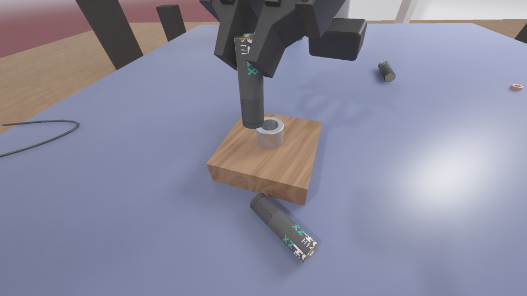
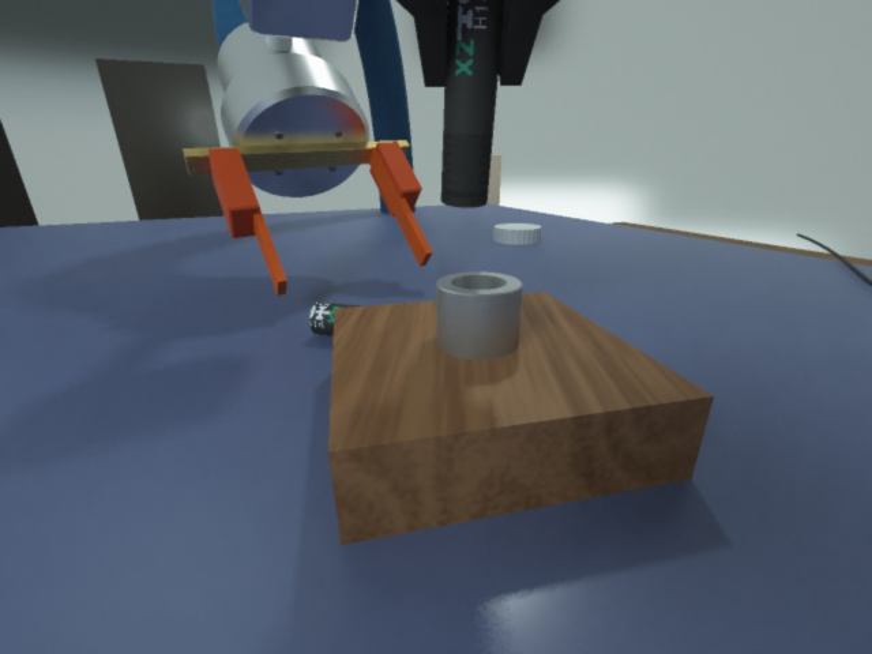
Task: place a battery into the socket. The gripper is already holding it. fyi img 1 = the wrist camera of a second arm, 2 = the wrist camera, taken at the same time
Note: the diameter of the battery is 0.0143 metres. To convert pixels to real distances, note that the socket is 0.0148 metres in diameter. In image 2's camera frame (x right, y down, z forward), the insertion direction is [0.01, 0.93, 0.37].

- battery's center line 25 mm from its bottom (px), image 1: [251, 86]
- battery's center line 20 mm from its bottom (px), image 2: [468, 131]
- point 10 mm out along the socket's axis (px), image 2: [479, 244]
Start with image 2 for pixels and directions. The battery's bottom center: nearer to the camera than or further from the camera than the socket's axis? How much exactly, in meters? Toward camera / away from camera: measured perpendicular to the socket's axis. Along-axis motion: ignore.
0.0245 m further
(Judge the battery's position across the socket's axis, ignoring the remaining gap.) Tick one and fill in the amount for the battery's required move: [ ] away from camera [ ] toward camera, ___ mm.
Toward camera, 24.5 mm
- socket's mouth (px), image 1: [269, 124]
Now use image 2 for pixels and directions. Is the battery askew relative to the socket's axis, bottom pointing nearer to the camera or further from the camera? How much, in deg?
7.0° further
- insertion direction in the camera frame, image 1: [0.04, 0.71, 0.70]
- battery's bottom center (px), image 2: [463, 203]
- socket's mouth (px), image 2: [478, 282]
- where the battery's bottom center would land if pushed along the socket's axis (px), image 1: [255, 144]
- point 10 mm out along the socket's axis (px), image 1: [269, 114]
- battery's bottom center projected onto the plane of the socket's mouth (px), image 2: [463, 261]
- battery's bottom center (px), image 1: [253, 123]
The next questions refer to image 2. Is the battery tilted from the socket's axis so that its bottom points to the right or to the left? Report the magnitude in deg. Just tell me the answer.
3.0° left
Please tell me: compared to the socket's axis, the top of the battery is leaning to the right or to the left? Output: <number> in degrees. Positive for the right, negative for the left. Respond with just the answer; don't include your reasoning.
3.0
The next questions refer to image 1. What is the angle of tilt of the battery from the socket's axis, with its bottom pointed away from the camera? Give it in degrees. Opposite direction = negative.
-7.3
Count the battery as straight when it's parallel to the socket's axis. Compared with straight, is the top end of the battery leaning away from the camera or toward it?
Away
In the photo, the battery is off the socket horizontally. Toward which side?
The left side
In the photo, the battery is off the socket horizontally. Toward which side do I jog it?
The right side
